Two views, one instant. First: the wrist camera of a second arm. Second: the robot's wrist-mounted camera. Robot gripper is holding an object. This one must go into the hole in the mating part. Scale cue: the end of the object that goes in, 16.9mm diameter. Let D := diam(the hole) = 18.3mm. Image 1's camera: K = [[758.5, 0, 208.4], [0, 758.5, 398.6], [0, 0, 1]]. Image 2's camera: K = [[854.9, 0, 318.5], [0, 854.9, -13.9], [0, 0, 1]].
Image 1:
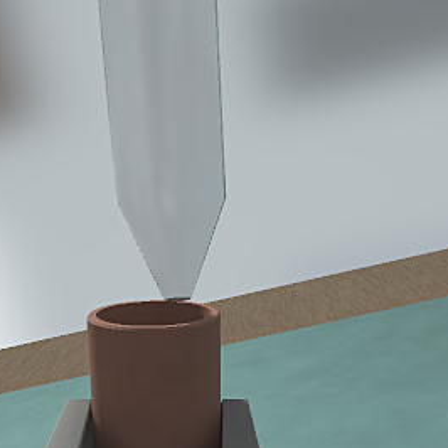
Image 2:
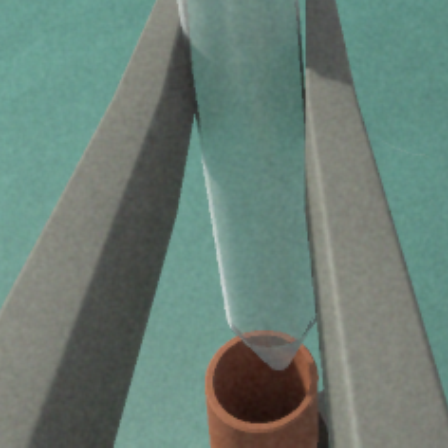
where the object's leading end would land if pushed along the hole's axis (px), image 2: (279, 367)

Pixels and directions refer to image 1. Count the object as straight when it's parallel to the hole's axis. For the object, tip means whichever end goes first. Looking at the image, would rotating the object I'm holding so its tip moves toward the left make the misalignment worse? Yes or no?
No

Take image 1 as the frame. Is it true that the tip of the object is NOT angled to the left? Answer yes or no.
yes
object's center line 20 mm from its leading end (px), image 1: (168, 167)
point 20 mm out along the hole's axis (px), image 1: (149, 182)
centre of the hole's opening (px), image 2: (261, 377)
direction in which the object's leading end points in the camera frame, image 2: [0.05, 0.86, 0.51]

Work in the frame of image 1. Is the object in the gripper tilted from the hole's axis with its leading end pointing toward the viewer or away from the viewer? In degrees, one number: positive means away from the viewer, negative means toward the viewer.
-2

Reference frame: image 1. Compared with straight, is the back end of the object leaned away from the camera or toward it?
Away from the camera
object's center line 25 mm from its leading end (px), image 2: (268, 267)
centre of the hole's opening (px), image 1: (153, 312)
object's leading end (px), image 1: (177, 299)

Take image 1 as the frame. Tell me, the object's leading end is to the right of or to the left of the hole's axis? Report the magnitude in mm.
4 mm right

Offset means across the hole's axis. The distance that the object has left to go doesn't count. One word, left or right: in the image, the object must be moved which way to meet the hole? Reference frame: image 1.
left
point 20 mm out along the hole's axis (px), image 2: (259, 305)
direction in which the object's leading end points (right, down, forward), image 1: [0.05, 0.96, 0.29]
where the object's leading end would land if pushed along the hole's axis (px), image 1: (178, 312)
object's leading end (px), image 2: (279, 360)

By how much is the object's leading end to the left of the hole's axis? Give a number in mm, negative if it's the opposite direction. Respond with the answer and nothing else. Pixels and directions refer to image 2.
-3

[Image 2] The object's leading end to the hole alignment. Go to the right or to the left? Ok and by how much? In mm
3 mm left
